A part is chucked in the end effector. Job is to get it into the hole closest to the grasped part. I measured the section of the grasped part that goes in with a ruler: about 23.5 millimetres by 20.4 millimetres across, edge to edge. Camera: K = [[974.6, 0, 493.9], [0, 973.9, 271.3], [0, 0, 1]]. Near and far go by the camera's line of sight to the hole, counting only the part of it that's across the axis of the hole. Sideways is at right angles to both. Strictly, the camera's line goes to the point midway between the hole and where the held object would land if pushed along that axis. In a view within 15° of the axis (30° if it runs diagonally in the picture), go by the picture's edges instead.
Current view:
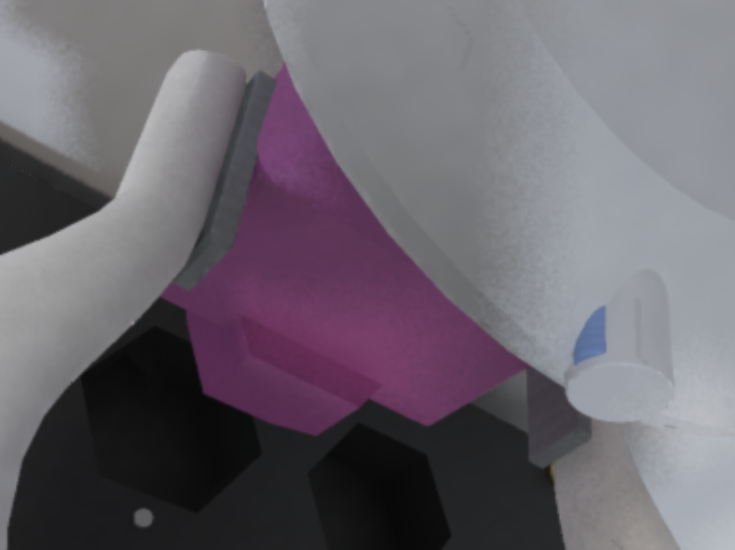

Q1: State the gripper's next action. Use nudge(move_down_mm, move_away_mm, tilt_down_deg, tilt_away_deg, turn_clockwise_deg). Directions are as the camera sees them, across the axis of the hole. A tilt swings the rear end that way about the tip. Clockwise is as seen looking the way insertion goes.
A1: nudge(0.0, 0.0, 0, 0, 0)

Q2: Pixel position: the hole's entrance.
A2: (175, 416)

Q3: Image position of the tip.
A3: (252, 354)

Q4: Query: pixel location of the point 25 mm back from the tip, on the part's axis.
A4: (387, 245)

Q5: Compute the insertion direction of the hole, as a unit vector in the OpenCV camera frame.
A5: [-0.65, 0.45, 0.61]

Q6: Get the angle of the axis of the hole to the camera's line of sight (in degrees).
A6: 33.3

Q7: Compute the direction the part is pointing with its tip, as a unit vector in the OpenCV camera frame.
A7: [-0.65, 0.45, 0.61]

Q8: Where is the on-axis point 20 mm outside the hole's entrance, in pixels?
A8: (261, 348)

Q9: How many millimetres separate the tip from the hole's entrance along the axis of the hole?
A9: 18 mm

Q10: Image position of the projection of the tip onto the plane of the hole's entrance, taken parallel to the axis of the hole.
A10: (175, 416)
